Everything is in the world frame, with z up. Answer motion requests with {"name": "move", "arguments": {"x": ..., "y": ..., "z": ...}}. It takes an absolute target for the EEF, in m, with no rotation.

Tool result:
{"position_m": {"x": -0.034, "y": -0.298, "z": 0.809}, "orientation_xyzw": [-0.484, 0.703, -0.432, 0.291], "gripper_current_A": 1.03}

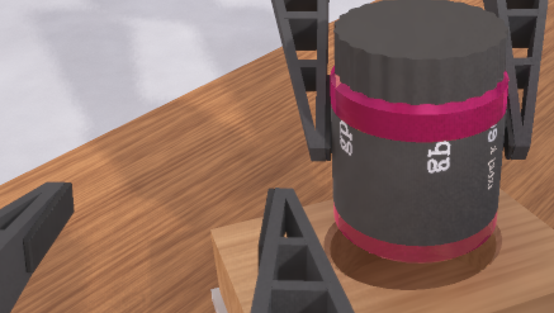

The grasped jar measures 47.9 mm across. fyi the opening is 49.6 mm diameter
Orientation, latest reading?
[-0.484, 0.703, -0.432, 0.291]
